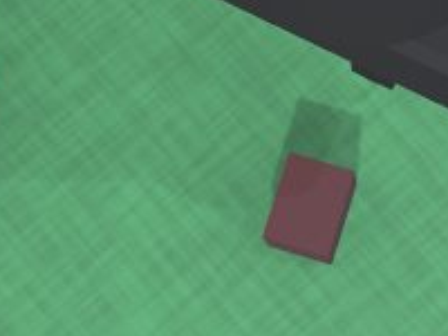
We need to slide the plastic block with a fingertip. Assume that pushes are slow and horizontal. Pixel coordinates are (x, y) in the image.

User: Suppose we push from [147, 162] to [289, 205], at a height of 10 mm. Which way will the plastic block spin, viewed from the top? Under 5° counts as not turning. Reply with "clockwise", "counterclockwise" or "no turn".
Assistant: no turn

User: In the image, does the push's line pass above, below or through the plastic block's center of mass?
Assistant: Through it

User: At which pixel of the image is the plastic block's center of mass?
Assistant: [310, 209]

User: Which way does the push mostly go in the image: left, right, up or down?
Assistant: right
